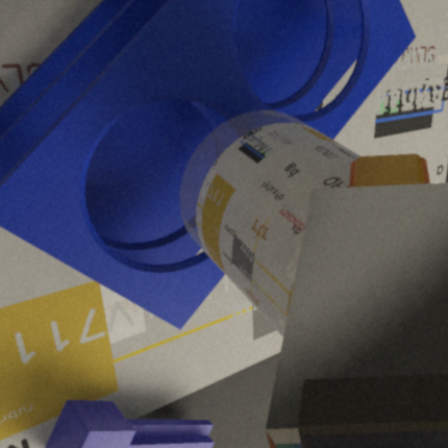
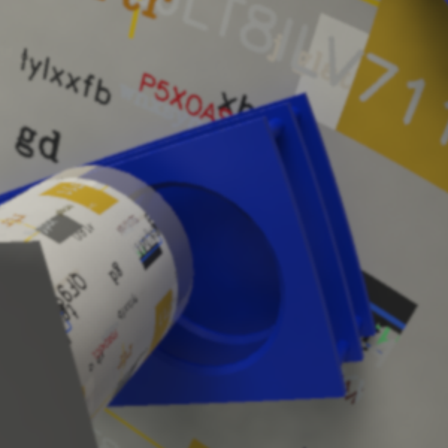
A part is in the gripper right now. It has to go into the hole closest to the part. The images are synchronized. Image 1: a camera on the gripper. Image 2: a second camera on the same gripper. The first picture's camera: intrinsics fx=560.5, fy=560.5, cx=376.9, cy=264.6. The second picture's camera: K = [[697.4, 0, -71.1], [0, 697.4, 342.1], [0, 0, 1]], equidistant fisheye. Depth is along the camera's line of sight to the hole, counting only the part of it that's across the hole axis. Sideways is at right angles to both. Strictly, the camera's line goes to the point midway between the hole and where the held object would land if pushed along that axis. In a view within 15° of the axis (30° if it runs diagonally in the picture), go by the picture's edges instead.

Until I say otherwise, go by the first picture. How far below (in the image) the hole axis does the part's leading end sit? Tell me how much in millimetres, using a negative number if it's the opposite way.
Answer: -13.7
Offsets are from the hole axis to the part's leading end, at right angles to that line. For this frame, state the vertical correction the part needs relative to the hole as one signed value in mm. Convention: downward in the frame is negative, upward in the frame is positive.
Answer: -13.7 mm
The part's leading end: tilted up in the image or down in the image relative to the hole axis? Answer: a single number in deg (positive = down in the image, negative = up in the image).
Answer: -7
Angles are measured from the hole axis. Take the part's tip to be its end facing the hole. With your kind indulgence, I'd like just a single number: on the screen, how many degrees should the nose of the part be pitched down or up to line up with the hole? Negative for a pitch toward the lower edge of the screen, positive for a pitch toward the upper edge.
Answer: -7°
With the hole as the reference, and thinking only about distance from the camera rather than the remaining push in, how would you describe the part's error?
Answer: Further from the camera than the target
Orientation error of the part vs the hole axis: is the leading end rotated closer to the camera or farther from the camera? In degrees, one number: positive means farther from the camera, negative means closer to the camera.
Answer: 2
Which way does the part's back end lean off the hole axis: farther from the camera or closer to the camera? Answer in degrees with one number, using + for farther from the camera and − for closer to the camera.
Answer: -2
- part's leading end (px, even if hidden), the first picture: (255, 187)
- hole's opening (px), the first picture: (177, 188)
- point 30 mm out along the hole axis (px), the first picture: (224, 217)
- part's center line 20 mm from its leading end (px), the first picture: (283, 210)
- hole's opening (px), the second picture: (187, 283)
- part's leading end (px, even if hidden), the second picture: (105, 256)
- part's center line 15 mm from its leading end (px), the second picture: (83, 274)
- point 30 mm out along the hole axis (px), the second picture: (139, 326)
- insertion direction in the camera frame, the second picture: [0.70, -0.45, 0.56]
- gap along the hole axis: 11.1 mm
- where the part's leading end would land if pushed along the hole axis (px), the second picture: (124, 243)
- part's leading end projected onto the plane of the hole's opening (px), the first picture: (238, 178)
